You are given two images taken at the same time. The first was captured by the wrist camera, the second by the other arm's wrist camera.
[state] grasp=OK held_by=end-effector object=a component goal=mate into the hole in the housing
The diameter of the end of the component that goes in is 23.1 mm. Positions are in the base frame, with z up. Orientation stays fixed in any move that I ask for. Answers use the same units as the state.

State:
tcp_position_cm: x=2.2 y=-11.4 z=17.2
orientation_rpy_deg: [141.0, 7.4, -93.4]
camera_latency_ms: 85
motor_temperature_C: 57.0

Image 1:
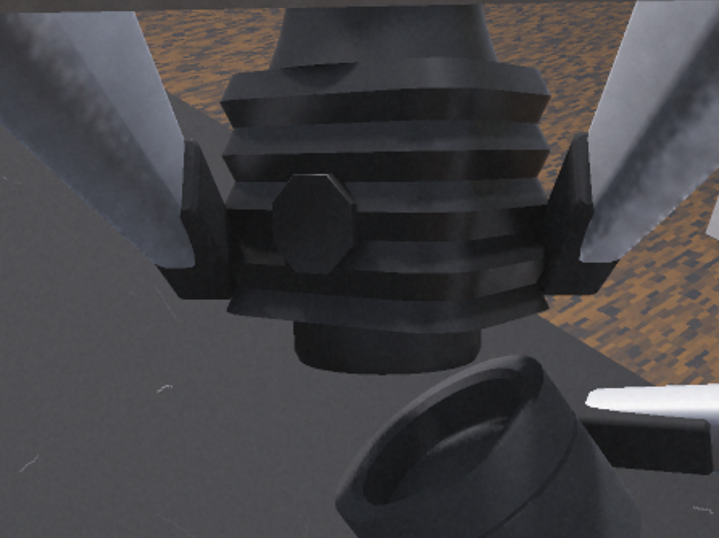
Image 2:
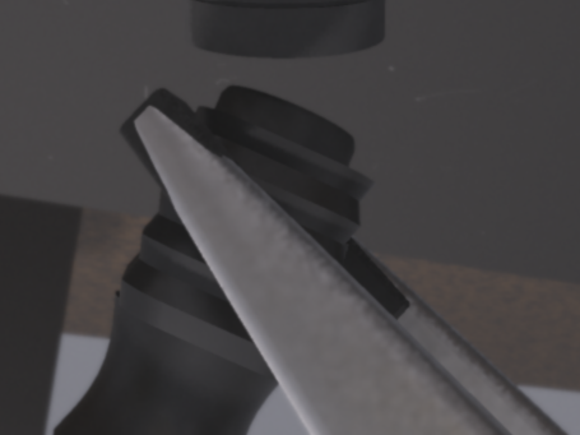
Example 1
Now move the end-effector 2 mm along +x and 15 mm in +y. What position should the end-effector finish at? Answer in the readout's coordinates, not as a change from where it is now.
x=2.4 y=-9.9 z=17.2
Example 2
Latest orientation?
[141.0, 7.4, -93.4]
